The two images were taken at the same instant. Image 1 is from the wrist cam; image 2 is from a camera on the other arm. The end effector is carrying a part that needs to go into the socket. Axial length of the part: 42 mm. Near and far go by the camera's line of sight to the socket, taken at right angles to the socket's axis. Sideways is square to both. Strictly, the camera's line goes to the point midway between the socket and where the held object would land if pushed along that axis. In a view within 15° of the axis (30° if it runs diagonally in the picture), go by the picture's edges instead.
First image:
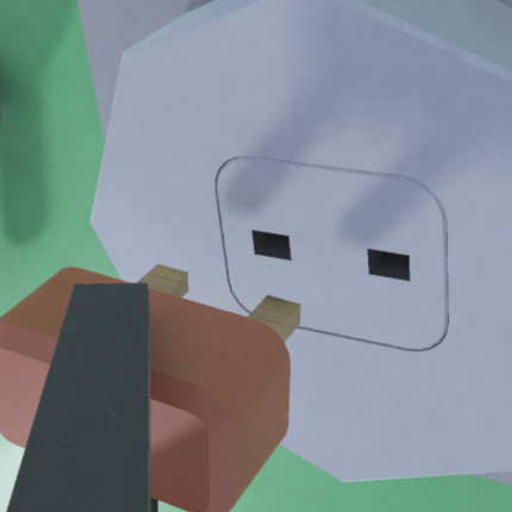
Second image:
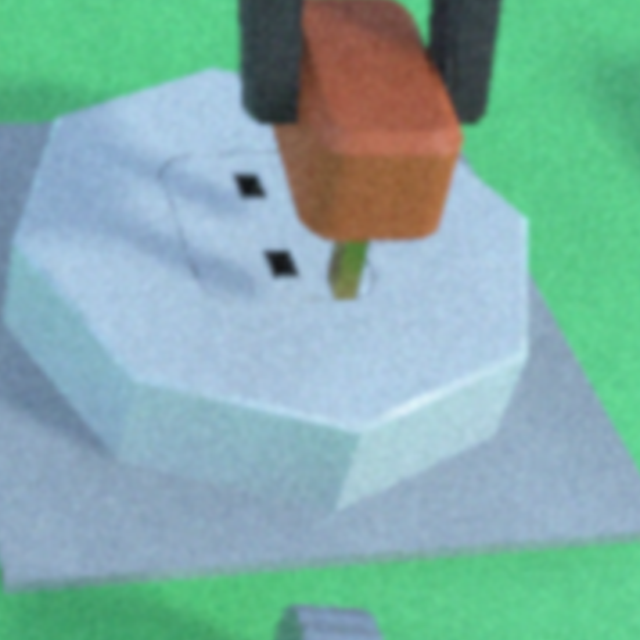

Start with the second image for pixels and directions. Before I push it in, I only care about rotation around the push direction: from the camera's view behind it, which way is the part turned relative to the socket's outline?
Clockwise
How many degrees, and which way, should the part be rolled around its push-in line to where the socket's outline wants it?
6.0° counterclockwise.
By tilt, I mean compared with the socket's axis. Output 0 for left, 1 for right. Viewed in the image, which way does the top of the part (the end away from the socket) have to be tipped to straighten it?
1
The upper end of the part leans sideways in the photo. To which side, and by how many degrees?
Left, 2.6°
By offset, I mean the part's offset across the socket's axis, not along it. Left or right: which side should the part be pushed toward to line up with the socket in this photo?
left
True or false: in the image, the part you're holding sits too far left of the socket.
False
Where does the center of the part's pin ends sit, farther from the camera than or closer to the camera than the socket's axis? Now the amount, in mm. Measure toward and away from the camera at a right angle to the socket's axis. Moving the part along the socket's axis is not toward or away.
Closer, 11.8 mm
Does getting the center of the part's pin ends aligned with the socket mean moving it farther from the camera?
Yes
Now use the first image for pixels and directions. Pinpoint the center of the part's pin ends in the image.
(228, 291)
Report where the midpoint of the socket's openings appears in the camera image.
(328, 254)
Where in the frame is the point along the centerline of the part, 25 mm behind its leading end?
(154, 367)
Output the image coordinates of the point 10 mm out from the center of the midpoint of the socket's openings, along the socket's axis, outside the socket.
(303, 284)
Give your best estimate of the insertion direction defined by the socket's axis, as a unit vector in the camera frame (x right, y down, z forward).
[0.48, -0.48, 0.73]
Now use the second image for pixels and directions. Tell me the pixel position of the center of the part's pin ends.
(328, 247)
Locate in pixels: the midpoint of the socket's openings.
(265, 223)
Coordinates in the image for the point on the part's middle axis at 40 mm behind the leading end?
(367, 68)
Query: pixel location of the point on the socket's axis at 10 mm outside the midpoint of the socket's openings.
(275, 183)
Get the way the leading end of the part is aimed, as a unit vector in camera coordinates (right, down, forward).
[-0.05, 0.77, 0.64]
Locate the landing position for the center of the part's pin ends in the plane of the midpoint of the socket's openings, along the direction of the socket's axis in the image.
(318, 280)
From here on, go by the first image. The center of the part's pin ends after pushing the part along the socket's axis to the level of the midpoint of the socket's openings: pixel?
(250, 268)
